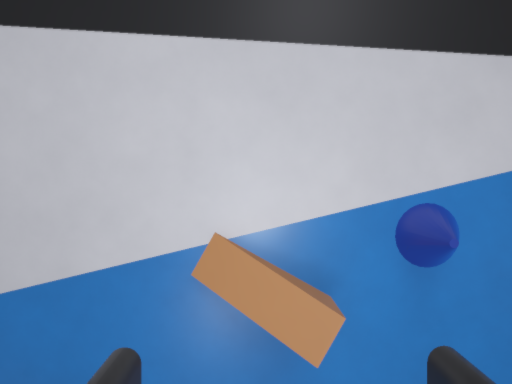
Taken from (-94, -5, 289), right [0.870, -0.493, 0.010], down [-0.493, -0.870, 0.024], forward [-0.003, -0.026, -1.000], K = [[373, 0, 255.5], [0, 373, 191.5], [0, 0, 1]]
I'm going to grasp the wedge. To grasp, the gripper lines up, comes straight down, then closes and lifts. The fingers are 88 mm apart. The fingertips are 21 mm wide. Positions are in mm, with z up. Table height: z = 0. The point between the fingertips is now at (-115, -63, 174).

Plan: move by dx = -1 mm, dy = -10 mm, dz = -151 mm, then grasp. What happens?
It slips out of the fingers as they lift.
